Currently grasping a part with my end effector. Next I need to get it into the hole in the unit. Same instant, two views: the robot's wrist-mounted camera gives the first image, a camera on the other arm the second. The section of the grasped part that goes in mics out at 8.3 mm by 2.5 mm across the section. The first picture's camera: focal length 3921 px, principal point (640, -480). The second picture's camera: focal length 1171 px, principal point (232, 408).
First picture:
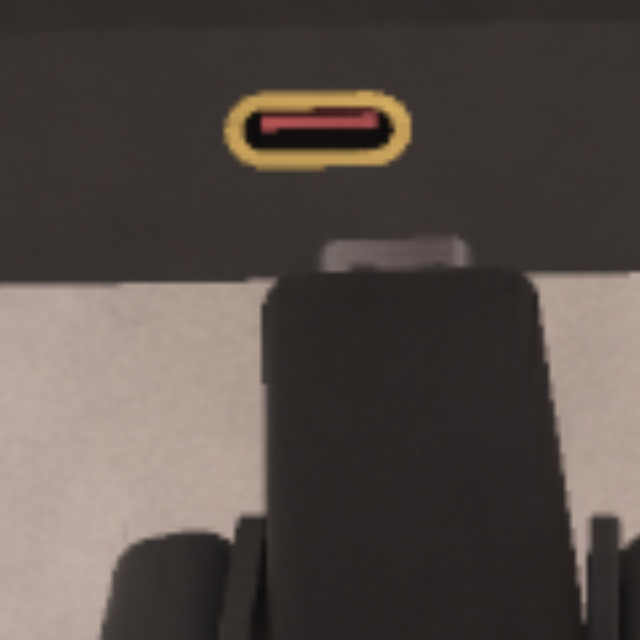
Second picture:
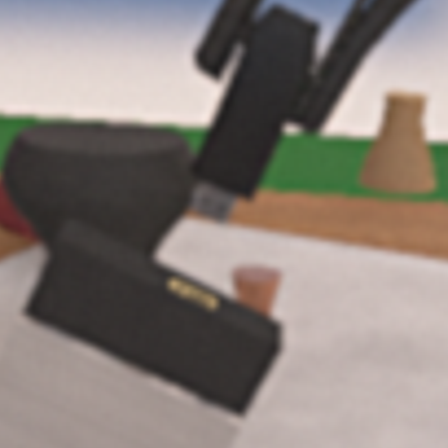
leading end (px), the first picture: (394, 257)
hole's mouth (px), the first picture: (318, 129)
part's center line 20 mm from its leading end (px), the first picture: (411, 470)
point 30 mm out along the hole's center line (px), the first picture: (295, 424)
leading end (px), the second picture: (207, 217)
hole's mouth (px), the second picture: (193, 293)
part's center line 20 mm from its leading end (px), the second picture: (247, 126)
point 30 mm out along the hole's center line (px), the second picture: (259, 166)
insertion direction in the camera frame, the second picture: [-0.45, 0.81, 0.37]
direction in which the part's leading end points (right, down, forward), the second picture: [-0.40, 0.83, 0.38]
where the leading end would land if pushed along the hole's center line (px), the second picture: (172, 285)
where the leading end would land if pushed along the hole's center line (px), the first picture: (400, 108)
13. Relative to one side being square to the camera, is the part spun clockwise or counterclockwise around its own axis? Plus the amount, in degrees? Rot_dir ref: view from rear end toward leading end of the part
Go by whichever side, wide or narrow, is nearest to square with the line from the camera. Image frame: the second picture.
Hard to tell from this view: somewhere between 33.0° clockwise and 17.0° counterclockwise. I'd look again from closer, or from another side.
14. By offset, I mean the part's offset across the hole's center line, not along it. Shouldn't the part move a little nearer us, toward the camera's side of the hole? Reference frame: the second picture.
No
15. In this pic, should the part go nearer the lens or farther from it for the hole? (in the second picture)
Farther
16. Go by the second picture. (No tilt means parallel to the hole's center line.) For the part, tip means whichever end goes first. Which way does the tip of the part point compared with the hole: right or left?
Right
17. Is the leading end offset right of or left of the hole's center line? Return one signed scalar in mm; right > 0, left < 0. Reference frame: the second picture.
-5
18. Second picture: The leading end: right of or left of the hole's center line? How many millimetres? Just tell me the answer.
5 mm left
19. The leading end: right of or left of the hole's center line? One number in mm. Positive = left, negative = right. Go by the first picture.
-5
